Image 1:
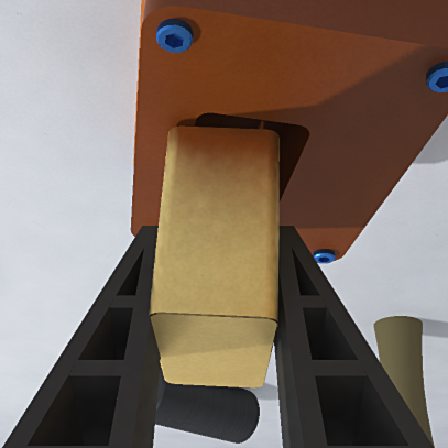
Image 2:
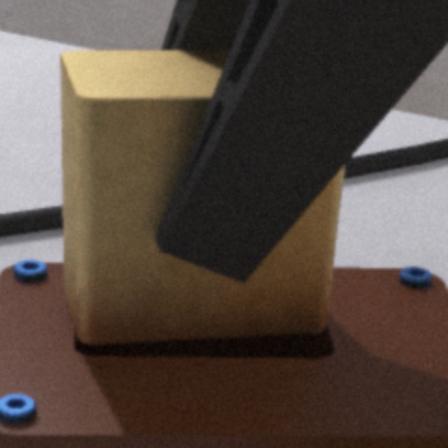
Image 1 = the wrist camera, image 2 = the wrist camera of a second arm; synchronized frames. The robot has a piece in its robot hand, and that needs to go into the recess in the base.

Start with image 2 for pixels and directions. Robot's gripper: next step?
Roll the piece 9 degrees clockwise, as seen from its back end. Shift the piece 2 mm right and 3 mm closer to the camera. Then guide it straight in.

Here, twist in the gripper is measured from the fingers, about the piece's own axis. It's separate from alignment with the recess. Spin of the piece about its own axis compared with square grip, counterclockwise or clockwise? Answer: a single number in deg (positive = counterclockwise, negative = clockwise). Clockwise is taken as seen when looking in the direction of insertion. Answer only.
0

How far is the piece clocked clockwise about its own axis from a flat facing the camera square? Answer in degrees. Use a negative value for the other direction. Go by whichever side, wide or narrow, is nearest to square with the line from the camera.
-13
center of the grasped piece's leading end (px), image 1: (223, 187)
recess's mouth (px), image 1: (236, 179)
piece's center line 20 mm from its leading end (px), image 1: (218, 268)
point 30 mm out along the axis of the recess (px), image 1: (230, 305)
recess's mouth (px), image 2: (202, 324)
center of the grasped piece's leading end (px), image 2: (194, 308)
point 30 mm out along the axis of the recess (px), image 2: (209, 147)
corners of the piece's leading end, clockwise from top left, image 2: (62, 284), (296, 274), (330, 332), (79, 346)
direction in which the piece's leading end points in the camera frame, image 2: [-0.07, 0.80, 0.60]
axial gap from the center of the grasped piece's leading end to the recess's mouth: 1 mm
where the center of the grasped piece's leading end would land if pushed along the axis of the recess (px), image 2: (193, 316)
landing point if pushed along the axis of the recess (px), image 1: (223, 181)
